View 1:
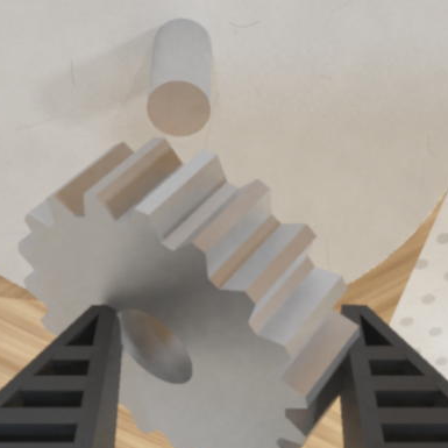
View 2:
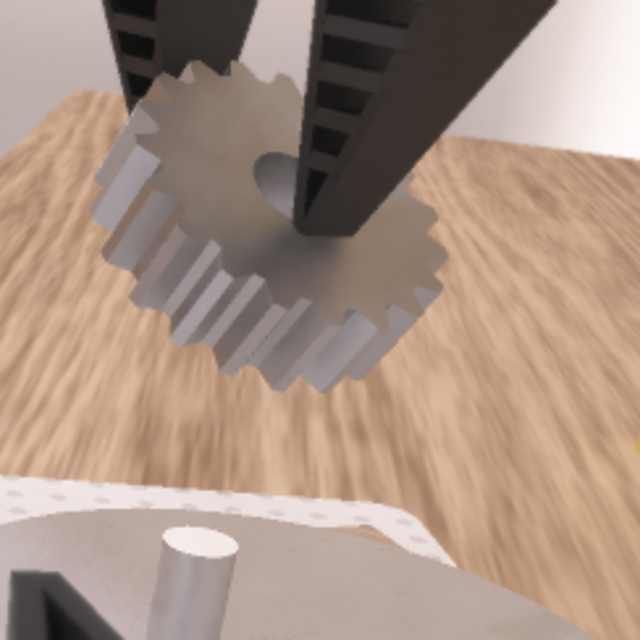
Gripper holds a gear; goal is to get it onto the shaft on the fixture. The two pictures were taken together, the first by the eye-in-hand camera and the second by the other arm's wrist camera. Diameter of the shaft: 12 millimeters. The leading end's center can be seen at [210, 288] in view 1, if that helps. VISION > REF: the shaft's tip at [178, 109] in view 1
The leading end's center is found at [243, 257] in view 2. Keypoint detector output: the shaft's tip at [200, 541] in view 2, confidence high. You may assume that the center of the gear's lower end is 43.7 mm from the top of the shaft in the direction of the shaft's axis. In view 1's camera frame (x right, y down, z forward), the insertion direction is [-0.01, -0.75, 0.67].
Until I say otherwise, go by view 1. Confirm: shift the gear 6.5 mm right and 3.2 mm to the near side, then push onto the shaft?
Not yet. That move goes the wrong way. Tilt the gear's rear end 34 deg right and 3 deg to the near side, pivoting on its leading end. Shift the gear 6.5 mm left and 3.2 mm to the near side. Then guide it straight on.
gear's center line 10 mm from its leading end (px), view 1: [171, 328]
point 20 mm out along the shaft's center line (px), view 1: [174, 175]
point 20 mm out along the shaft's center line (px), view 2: [222, 422]
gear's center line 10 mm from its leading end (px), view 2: [279, 210]
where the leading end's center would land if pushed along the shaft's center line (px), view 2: [194, 524]
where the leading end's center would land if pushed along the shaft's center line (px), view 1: [212, 125]
